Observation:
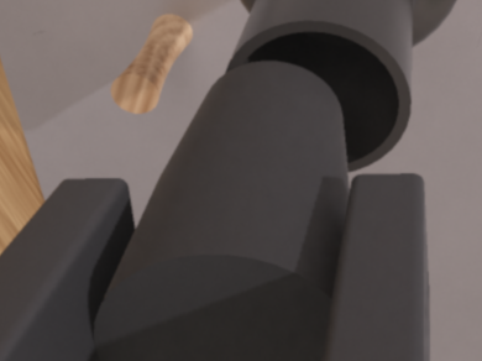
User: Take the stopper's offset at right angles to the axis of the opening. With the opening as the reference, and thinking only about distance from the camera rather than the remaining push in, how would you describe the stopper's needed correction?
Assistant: Closer to the camera
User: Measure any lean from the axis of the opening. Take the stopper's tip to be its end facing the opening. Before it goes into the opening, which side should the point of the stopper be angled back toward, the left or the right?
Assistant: It should be angled back toward the right.
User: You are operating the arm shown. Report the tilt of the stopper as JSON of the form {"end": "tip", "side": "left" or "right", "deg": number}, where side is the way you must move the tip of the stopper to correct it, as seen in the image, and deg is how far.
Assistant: {"end": "tip", "side": "right", "deg": 3}
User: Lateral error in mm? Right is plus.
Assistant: -6 mm
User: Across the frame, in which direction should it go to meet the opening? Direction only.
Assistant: right
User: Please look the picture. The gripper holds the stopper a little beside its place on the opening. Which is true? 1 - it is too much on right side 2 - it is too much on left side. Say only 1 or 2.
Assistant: 2
